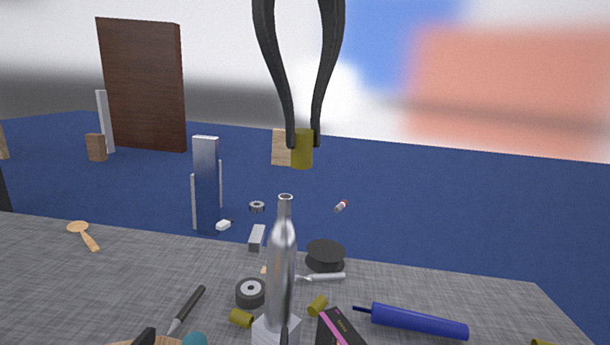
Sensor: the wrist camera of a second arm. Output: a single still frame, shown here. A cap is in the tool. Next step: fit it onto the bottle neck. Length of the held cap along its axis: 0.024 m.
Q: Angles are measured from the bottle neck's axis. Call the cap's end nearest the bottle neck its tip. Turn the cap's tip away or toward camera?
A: toward
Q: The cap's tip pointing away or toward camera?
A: away
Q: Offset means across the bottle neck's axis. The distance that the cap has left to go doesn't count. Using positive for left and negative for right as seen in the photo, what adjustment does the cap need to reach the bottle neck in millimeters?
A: +9.8 mm
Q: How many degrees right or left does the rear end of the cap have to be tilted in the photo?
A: 3.3° right.
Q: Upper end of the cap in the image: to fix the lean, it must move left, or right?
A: right
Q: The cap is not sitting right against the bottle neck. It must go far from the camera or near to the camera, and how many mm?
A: Far from the camera, by 11.7 mm.
